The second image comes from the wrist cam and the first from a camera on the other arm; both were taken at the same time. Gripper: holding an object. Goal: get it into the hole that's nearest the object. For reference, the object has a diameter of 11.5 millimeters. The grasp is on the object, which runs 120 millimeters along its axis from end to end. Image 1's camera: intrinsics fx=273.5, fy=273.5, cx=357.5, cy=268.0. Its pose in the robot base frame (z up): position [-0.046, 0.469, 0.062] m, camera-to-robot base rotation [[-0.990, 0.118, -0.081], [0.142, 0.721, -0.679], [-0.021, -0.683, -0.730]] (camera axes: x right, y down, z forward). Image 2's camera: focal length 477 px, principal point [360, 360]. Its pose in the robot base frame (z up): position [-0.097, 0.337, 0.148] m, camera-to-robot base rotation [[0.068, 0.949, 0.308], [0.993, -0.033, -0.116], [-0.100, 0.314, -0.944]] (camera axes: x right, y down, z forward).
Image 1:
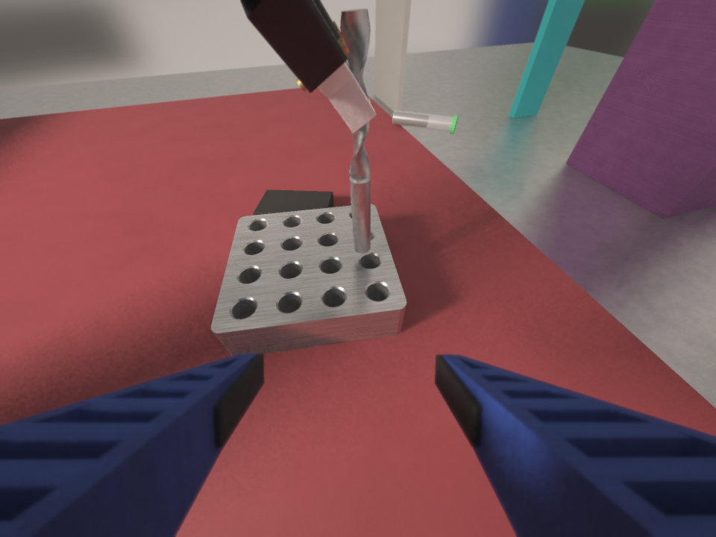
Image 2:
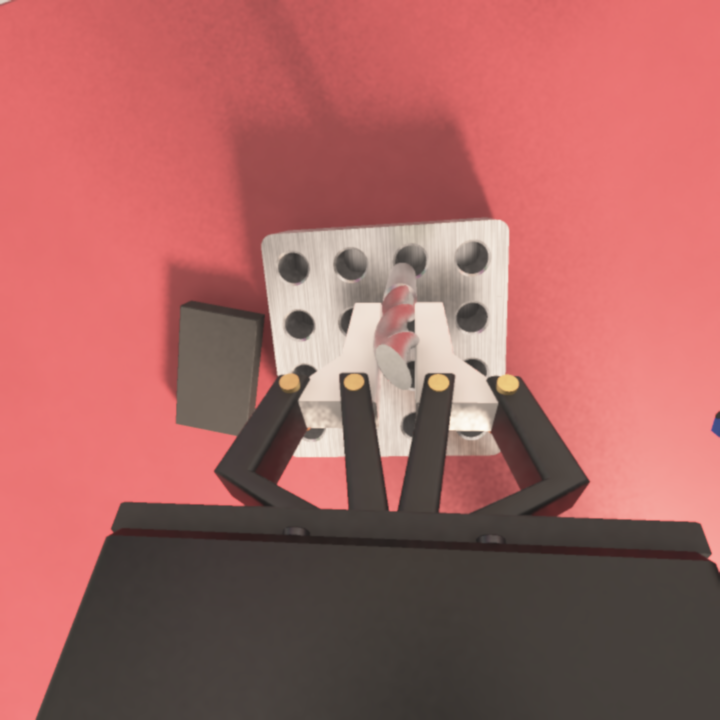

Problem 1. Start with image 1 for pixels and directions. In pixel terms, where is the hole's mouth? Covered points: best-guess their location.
[370, 260]
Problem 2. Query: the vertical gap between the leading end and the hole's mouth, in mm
8.2 mm
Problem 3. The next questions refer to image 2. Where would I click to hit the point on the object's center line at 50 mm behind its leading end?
[400, 298]
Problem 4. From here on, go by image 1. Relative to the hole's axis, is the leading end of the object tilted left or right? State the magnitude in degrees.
right, 1 deg
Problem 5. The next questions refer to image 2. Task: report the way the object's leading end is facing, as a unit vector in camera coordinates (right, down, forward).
[0.10, -0.33, 0.94]
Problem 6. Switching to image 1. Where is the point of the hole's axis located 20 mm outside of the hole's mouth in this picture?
[370, 238]
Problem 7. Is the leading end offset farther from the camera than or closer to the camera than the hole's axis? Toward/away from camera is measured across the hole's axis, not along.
farther
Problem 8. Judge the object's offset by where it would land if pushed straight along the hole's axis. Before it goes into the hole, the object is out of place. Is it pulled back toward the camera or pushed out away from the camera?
Pushed out
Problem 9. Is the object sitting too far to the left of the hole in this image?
Yes
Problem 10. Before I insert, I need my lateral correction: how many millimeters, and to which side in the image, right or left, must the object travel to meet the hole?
5.5 mm, right
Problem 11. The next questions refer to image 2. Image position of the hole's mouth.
[410, 261]
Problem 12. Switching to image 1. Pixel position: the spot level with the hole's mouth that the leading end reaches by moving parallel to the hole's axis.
[362, 257]
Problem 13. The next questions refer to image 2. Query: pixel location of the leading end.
[402, 275]
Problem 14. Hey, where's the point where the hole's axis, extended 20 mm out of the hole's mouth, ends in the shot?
[410, 267]
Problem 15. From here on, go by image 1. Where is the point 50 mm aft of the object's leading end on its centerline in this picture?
[360, 182]
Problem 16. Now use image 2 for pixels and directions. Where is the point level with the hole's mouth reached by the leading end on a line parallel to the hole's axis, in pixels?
[402, 272]
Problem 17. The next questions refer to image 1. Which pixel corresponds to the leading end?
[362, 248]
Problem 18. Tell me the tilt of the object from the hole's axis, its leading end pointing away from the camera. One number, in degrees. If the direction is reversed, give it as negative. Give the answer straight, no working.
0
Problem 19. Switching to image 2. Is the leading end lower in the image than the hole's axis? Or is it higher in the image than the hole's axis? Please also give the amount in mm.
lower, 5.1 mm
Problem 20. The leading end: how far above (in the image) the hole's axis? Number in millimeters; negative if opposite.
-5.1
